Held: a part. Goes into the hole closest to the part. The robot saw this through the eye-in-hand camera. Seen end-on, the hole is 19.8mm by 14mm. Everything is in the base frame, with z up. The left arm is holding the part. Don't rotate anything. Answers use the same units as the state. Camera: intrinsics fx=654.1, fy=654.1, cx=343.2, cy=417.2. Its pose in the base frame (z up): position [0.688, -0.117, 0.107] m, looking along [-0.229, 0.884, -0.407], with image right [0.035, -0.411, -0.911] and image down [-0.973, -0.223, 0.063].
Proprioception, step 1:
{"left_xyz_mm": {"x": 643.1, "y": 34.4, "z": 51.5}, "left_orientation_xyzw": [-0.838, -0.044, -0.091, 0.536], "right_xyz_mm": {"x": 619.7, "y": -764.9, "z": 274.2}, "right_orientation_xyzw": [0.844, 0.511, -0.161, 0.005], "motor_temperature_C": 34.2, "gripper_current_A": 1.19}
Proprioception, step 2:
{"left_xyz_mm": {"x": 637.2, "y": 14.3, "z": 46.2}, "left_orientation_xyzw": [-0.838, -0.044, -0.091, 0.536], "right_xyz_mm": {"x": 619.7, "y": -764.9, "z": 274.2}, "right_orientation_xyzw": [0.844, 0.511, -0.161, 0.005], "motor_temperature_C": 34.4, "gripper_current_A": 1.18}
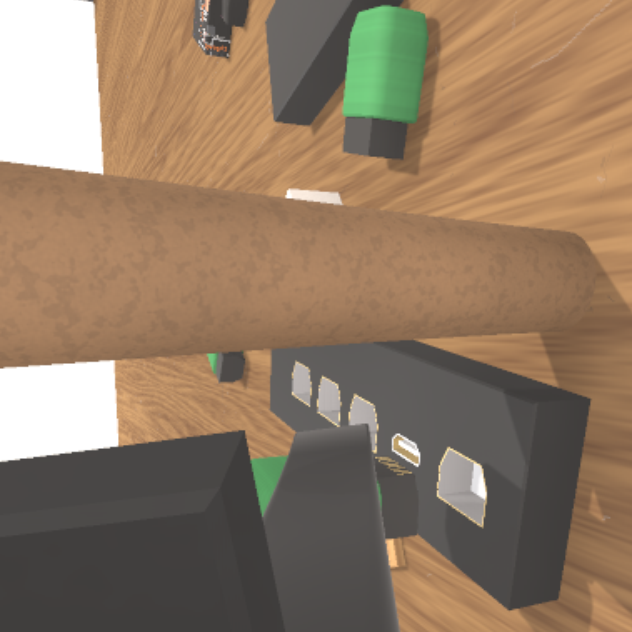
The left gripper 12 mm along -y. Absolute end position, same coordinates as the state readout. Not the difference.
{"x": 637.2, "y": 2.3, "z": 46.2}
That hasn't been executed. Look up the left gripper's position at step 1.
{"x": 643.1, "y": 34.4, "z": 51.5}
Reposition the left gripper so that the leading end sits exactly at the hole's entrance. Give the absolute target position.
{"x": 637.2, "y": 14.4, "z": 28.7}
